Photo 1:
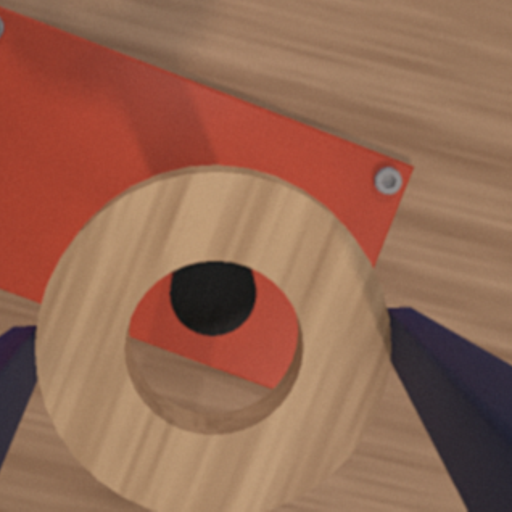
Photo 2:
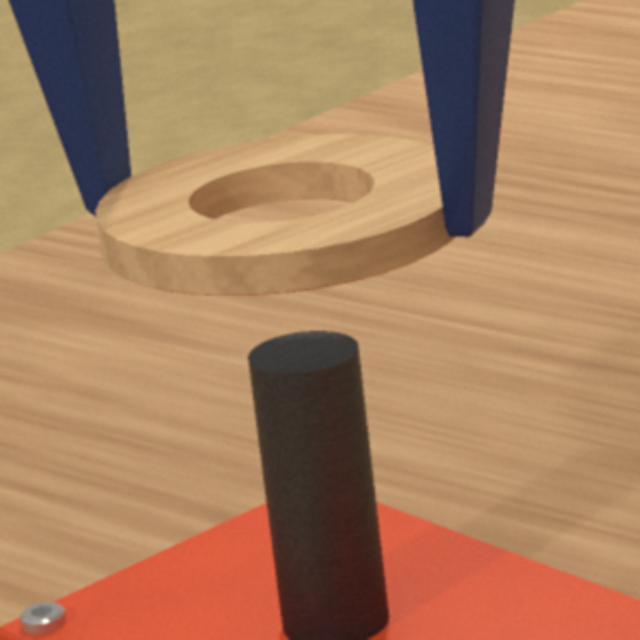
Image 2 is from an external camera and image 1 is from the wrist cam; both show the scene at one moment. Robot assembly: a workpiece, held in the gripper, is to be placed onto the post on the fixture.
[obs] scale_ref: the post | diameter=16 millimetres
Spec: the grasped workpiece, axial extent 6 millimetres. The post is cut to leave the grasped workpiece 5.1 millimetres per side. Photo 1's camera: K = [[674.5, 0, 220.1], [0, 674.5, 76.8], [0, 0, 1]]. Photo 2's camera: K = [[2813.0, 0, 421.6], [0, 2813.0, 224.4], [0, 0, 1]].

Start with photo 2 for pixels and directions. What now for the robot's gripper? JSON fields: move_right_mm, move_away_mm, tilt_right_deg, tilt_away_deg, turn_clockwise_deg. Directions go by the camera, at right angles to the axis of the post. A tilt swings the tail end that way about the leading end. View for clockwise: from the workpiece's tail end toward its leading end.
{"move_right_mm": 0.4, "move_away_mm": 1.0, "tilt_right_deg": 0, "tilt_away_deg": 0, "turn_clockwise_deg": 0}
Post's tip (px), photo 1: (213, 293)
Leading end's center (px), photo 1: (213, 331)
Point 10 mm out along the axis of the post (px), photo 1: (214, 315)
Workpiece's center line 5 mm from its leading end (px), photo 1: (214, 346)
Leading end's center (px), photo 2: (286, 230)
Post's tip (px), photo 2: (303, 351)
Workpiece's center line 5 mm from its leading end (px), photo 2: (282, 196)
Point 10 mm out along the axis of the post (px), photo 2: (295, 286)
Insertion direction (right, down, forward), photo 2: [0.10, 0.94, 0.33]
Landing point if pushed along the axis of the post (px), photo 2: (301, 354)
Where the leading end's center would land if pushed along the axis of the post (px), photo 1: (212, 287)
